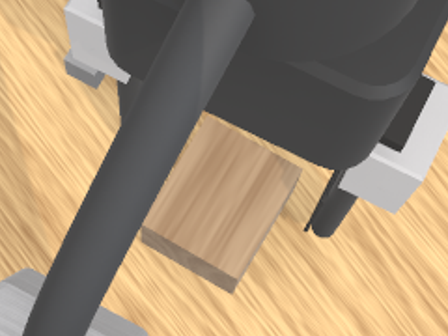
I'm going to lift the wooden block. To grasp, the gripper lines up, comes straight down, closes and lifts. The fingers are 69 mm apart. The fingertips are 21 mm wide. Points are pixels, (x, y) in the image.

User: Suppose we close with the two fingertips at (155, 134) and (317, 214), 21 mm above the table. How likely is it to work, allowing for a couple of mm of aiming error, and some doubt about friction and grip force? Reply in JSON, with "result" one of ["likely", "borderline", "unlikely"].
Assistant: {"result": "likely"}
